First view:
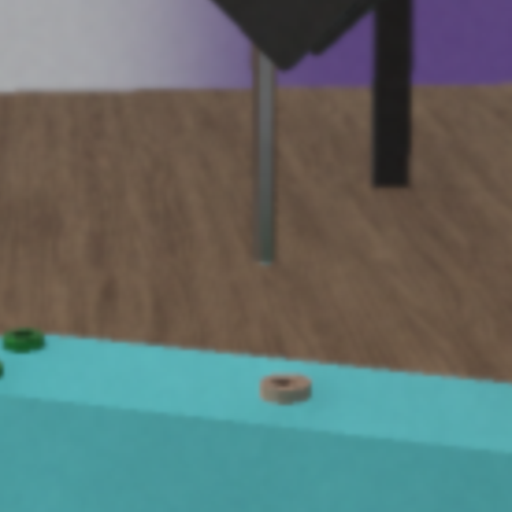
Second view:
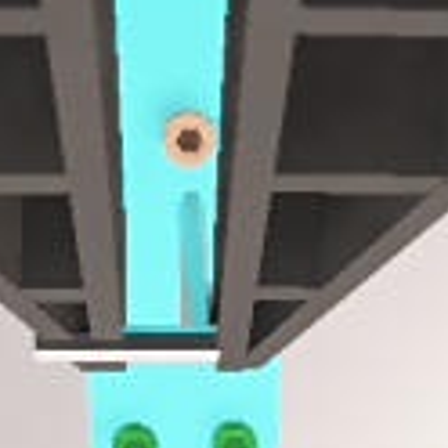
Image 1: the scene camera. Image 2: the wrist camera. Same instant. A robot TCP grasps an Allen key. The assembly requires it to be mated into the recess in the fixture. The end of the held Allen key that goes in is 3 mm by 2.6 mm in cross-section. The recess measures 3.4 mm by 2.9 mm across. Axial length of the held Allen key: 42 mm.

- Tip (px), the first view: (265, 260)
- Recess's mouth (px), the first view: (285, 381)
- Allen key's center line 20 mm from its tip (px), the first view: (264, 101)
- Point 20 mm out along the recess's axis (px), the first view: (285, 228)
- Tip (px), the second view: (191, 203)
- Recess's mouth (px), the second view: (189, 140)
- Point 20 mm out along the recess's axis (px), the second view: (191, 190)
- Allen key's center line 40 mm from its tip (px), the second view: (199, 342)
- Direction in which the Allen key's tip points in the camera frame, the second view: [-0.05, -0.48, 0.87]
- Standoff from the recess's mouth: 15.8 mm
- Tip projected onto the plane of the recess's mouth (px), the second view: (189, 162)
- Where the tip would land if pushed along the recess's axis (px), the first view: (265, 379)
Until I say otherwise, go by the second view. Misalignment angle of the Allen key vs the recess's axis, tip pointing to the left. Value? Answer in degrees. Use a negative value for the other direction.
0
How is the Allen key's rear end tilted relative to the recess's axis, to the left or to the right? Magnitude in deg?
0°
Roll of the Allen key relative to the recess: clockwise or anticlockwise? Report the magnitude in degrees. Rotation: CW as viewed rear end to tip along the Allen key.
Can't tell exactly from this view: somewhere between 19° clockwise and 15° anticlockwise. I'd look again from closer, or from another side.
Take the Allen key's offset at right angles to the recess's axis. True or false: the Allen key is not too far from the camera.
False
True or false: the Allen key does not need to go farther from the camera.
True
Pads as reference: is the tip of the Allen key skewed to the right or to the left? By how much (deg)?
0°
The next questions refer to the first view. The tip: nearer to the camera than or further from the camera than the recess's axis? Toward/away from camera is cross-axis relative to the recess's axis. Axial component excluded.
Further
